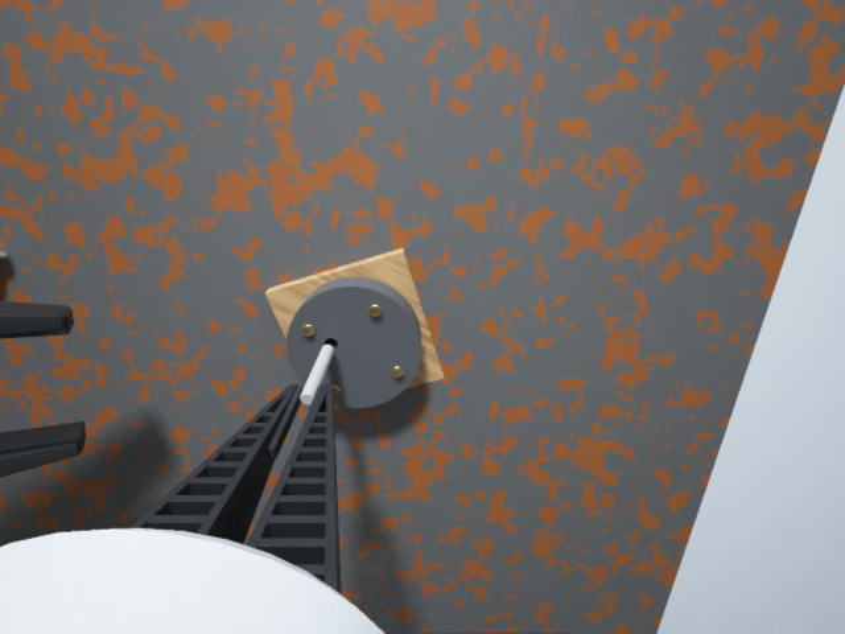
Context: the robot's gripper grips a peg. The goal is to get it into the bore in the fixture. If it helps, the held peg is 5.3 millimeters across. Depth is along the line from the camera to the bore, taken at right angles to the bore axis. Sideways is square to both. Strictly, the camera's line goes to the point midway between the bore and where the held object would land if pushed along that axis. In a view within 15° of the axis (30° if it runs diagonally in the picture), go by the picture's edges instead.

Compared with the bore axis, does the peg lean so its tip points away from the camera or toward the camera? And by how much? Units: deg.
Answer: 0 degrees
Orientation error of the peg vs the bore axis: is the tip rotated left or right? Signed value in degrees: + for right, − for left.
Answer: 0
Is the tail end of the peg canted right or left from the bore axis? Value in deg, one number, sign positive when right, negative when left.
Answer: 0
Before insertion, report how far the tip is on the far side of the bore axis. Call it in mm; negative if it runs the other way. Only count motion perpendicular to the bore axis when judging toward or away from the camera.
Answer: 1.6
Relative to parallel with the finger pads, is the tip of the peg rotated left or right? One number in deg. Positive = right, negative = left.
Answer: 0
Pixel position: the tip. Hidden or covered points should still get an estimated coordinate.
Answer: [328, 349]
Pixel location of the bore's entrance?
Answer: [330, 344]
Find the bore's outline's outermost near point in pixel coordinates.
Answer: [333, 338]
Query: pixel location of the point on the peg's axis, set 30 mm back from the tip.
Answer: [312, 386]
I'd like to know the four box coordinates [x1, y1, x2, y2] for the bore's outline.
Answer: [323, 338, 337, 350]
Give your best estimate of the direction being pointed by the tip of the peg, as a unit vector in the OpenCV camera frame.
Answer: [0.00, -0.37, 0.93]
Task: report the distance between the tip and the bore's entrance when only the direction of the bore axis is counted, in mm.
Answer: 2.2 mm
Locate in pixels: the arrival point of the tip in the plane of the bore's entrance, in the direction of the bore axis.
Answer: [329, 347]
